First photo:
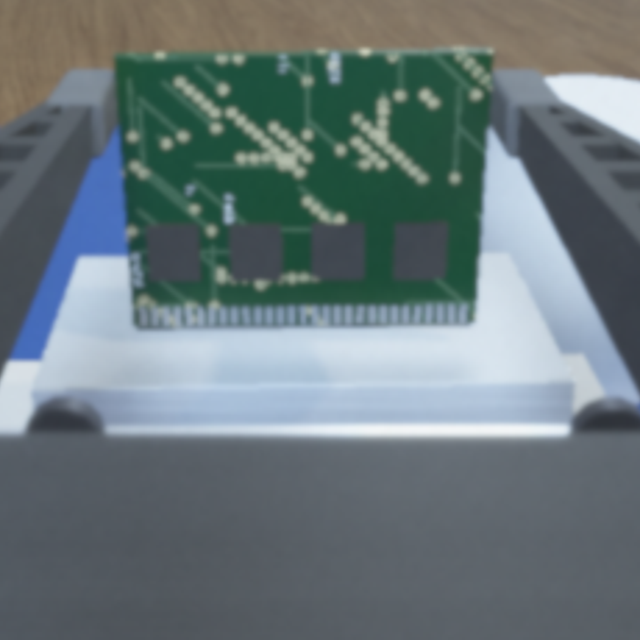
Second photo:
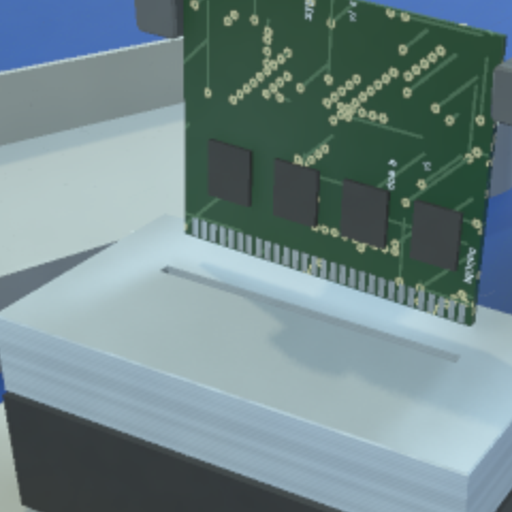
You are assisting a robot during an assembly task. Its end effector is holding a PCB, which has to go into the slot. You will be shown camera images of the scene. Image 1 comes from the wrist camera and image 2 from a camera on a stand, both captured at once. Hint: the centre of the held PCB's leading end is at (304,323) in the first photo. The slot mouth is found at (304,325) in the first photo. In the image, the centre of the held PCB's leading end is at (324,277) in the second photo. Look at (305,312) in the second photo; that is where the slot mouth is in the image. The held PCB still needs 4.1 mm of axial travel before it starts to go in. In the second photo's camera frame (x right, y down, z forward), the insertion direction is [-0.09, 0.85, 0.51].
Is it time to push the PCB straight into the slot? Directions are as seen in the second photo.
Not yet. Tilt the PCB's upper end 3° left and 3° to the near side, pivoting on its lower end. Shift the PCB 3.5 mm left and 5.0 mm to the near side. Then push it straight in.
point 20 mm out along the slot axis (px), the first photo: (304,225)
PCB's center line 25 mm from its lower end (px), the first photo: (303,197)
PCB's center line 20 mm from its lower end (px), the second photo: (329,174)
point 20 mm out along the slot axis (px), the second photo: (303,211)
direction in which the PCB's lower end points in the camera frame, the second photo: [-0.13, 0.88, 0.45]
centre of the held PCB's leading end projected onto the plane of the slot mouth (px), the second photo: (324,297)
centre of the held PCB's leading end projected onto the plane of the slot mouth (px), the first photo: (304,343)
